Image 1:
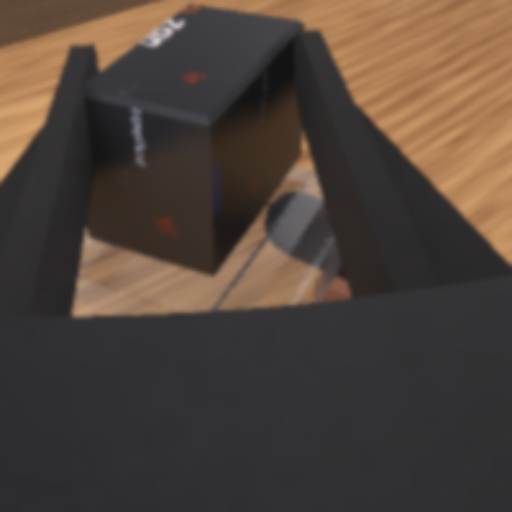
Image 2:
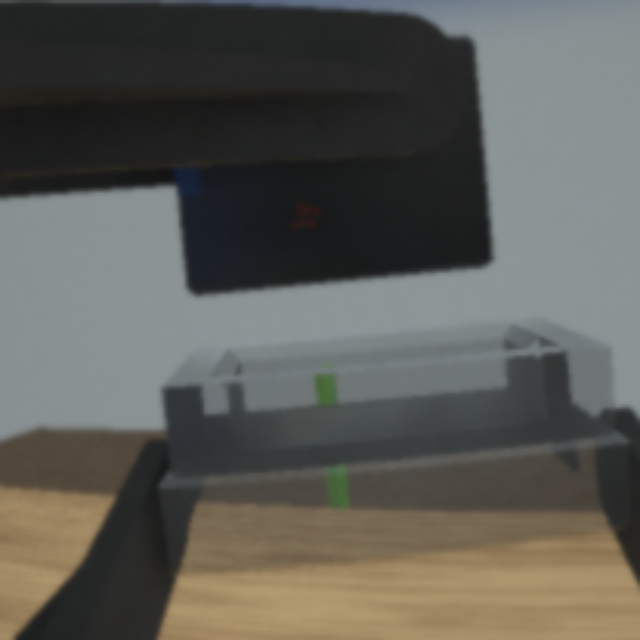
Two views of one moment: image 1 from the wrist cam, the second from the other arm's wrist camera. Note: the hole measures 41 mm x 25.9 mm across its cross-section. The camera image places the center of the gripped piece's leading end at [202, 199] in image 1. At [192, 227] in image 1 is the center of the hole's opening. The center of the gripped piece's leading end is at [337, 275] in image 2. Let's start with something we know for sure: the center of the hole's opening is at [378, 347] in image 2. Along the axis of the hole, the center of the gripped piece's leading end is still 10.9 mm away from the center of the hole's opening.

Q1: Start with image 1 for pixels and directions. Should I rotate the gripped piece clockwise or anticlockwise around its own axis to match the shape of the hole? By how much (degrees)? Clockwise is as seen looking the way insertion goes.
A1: clockwise, 0.7°
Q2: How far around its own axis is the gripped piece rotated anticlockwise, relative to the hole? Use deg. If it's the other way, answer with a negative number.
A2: 0.7
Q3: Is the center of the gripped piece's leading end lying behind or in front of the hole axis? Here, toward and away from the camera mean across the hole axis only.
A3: in front
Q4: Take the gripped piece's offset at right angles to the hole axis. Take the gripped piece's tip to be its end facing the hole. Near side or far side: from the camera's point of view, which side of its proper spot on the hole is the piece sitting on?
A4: Near side
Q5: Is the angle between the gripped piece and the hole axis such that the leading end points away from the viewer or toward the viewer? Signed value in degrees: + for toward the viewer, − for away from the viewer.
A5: -1.6
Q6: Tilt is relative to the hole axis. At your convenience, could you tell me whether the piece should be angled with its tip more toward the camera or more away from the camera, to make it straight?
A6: Toward
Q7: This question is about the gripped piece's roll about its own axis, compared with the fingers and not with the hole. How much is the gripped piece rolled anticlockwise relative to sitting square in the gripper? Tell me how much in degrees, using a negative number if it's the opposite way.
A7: -28.3
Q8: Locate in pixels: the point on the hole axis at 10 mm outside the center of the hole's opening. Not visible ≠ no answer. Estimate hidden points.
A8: [189, 184]
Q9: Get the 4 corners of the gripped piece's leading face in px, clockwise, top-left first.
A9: [195, 139], [295, 161], [211, 276], [96, 240]
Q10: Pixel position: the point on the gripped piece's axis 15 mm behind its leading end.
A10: [200, 128]
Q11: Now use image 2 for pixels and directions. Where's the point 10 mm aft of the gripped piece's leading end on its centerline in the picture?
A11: [330, 200]
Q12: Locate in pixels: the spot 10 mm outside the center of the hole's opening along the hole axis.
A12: [372, 276]
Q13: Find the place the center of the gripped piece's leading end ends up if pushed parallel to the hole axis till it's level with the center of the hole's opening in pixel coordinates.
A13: [344, 355]
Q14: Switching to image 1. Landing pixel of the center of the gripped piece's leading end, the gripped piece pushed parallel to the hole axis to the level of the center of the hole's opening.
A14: [205, 247]
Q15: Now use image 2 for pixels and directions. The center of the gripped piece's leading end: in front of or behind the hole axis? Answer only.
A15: in front
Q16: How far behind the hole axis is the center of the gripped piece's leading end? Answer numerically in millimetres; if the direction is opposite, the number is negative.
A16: -6
